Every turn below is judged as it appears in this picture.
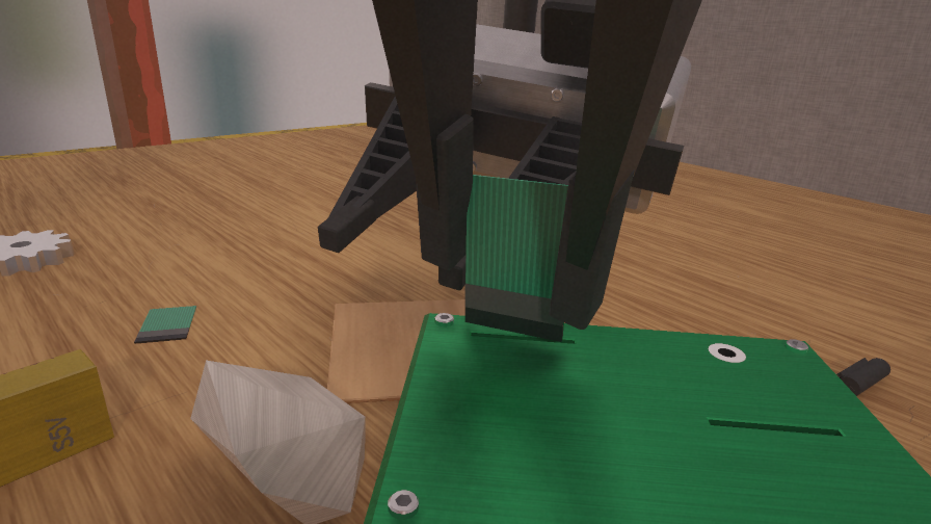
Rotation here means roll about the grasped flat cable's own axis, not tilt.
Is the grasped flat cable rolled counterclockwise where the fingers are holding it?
yes
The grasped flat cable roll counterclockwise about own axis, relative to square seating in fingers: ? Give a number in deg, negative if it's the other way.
8.5
